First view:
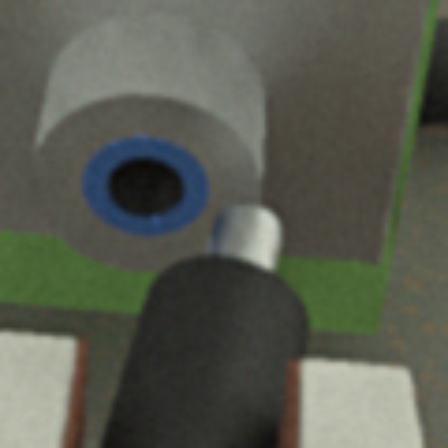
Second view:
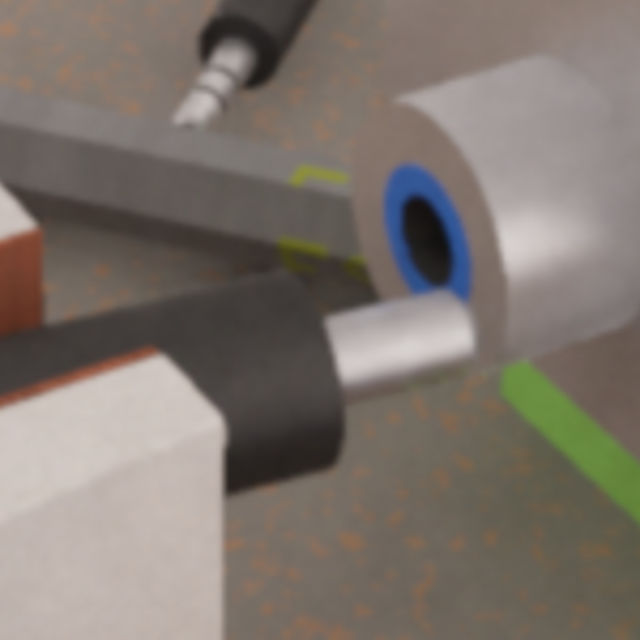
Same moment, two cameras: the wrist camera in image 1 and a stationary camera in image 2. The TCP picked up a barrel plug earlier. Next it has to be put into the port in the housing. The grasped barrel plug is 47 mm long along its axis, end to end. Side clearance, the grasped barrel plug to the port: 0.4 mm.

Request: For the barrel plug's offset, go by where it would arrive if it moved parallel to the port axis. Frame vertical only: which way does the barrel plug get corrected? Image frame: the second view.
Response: Toward the top
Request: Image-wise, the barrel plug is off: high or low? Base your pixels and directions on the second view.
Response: Low
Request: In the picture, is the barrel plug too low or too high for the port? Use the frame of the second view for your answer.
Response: It's too low in the picture.
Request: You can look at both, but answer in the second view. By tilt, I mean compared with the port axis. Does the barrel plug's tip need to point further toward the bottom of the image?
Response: No
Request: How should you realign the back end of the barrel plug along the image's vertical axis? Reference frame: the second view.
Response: Tilt it down
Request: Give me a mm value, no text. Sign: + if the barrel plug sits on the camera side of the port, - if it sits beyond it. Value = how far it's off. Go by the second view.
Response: 6
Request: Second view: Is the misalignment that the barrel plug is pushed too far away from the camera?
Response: No
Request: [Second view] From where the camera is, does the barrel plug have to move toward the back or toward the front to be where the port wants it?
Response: back
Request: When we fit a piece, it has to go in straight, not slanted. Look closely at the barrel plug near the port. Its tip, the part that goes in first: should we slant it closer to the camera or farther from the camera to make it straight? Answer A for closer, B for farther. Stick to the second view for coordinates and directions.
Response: B
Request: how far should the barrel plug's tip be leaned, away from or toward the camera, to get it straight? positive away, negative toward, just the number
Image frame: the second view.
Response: +5°
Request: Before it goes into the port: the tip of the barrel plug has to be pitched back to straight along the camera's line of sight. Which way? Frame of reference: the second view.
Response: Away from the lens
